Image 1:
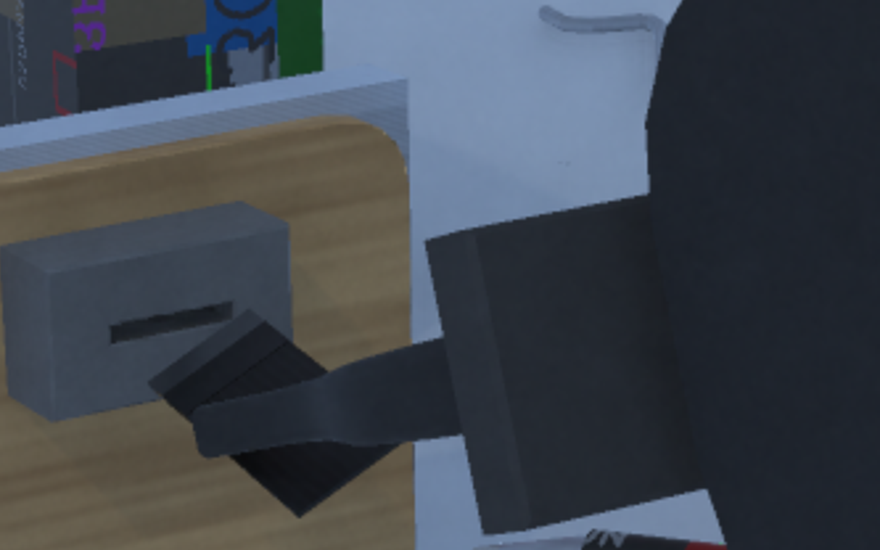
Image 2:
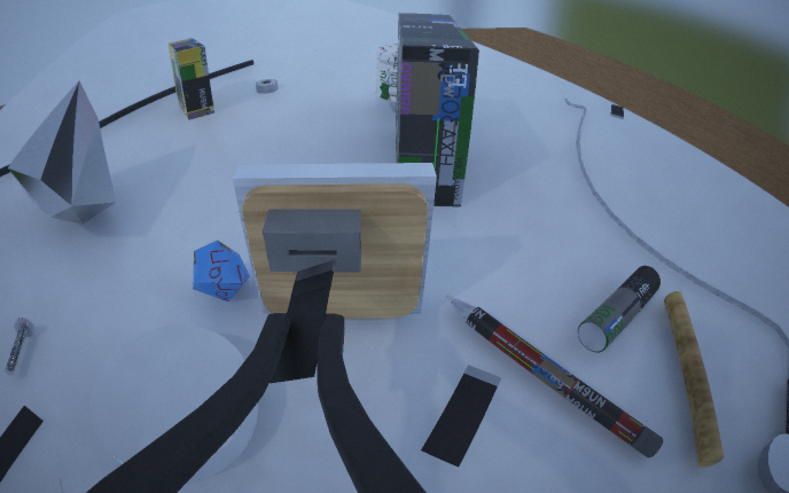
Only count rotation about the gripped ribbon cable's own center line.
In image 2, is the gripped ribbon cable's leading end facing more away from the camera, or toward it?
Away

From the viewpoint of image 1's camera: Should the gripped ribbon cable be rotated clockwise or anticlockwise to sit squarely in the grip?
Clockwise
